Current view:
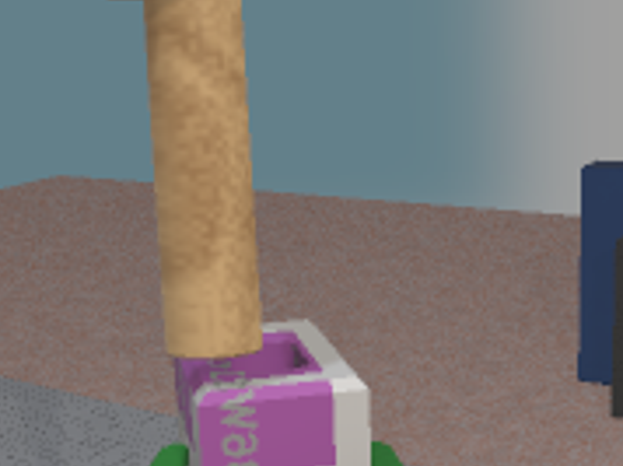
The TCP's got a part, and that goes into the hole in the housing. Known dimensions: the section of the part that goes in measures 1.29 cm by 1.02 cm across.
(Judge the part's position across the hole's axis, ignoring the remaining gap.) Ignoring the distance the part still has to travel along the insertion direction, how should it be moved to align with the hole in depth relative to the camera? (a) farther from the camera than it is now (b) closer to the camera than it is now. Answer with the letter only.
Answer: a
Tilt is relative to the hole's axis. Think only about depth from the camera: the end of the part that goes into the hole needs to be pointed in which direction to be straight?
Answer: Away from the camera
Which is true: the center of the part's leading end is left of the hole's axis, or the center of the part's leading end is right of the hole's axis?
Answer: left
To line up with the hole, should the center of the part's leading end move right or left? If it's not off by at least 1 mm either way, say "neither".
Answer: right
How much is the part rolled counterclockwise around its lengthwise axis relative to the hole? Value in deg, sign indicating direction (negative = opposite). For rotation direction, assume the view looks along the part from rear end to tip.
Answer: 21
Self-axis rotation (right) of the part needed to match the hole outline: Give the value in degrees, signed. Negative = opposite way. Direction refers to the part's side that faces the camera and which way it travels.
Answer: -21
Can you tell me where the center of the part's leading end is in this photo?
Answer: (216,350)
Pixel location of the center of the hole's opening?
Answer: (267,355)
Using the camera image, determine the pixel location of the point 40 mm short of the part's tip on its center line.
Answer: (196,33)
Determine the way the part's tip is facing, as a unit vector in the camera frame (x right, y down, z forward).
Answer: [0.06, 1.00, 0.05]
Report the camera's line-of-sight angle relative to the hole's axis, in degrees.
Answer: 74°
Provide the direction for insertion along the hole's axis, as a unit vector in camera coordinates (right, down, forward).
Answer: [0.05, 0.99, 0.16]
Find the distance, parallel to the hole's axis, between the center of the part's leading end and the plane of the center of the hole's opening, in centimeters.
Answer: 0.35 cm
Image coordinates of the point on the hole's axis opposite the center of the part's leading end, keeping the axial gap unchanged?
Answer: (265,329)
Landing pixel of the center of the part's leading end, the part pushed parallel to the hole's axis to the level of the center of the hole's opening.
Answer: (218,376)
